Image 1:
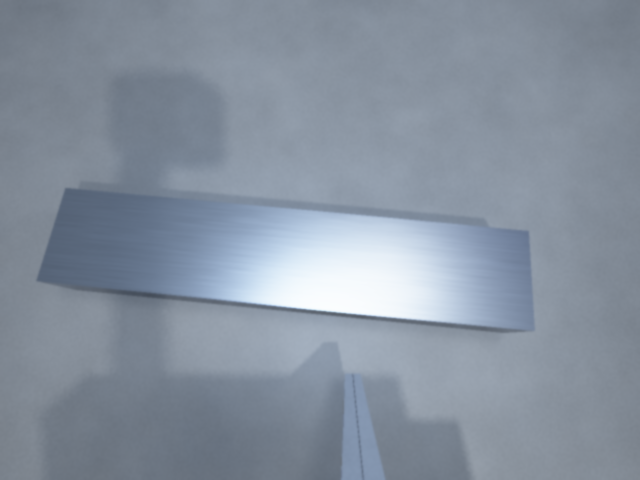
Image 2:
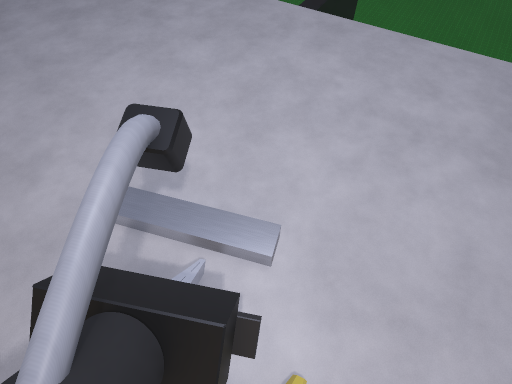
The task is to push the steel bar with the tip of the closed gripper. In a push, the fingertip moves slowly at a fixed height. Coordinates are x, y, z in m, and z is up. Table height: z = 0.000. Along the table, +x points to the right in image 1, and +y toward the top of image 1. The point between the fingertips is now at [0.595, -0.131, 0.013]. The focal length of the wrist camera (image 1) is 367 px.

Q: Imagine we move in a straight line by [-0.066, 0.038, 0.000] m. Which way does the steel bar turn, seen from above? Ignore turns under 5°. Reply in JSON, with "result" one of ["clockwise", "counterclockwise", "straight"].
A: {"result": "clockwise"}
